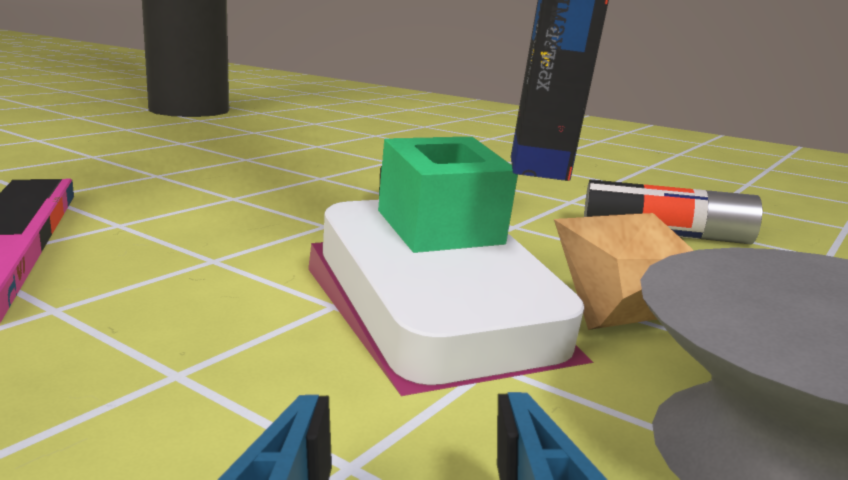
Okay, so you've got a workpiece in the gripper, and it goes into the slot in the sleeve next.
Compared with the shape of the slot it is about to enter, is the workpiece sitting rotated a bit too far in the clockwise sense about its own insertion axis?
Yes

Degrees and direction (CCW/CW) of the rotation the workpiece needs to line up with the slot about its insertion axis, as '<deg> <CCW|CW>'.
26 CCW

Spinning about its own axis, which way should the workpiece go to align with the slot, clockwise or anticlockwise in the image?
It should go anticlockwise.

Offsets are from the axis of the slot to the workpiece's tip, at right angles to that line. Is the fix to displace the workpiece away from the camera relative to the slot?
Yes

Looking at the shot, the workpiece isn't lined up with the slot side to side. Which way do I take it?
Left

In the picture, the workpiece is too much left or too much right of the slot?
Too much right

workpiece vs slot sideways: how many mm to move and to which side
26.4 mm, left
